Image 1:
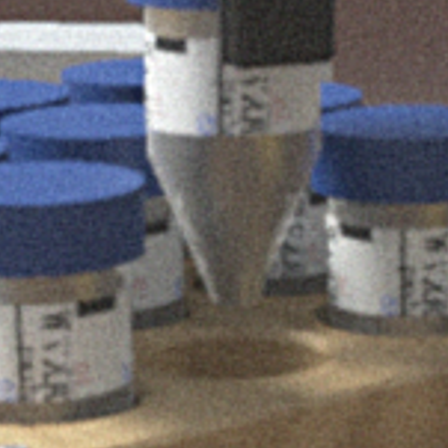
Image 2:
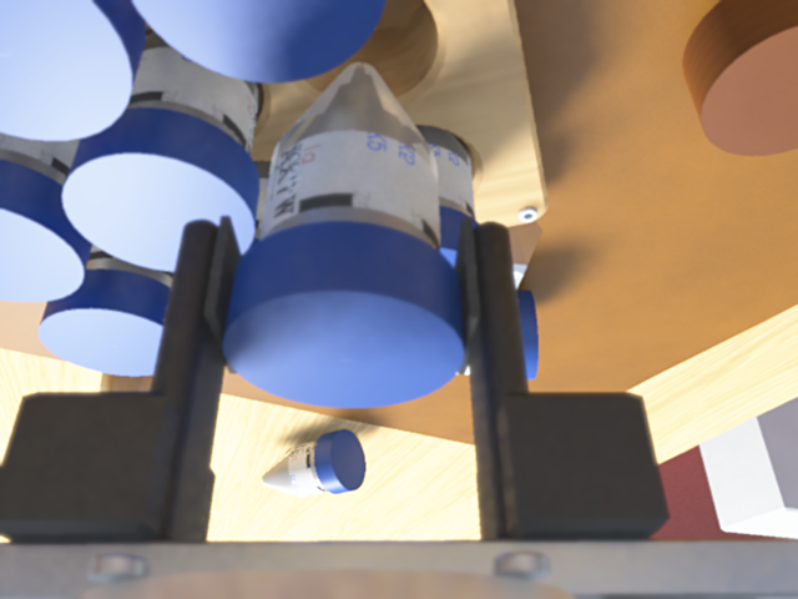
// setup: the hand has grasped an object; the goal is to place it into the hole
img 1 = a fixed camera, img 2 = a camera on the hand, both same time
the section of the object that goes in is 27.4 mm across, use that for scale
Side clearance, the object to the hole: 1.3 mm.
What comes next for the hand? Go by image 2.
It's lined up and straight, so slide it straight in.
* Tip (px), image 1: (235, 301)
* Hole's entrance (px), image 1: (236, 351)
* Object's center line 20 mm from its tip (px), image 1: (234, 179)
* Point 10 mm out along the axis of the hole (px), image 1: (235, 291)
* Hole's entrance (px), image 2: (361, 48)
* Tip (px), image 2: (360, 78)
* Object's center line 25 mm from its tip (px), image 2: (354, 176)
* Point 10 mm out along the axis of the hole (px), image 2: (360, 83)
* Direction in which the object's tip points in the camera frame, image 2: [0.01, -0.83, 0.55]
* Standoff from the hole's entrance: 8.4 mm
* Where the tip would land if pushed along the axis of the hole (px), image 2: (361, 49)
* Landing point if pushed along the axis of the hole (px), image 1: (236, 351)
